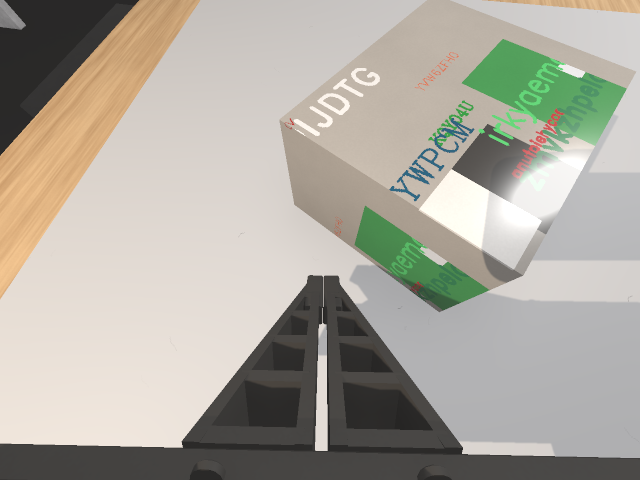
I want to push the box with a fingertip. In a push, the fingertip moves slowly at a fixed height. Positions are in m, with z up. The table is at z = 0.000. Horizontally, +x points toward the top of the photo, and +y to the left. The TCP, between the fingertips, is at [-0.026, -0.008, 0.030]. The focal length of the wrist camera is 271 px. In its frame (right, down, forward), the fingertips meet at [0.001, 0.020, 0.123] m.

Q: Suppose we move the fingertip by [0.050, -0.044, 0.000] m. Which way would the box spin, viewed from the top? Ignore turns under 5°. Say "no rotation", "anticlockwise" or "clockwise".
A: no rotation

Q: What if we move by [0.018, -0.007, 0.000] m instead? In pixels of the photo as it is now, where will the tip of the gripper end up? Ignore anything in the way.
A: [337, 247]

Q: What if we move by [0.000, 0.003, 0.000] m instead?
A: [316, 283]

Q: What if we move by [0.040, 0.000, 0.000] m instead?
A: [322, 208]

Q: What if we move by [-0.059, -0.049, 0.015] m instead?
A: [479, 453]

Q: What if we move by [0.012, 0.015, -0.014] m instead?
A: [293, 268]
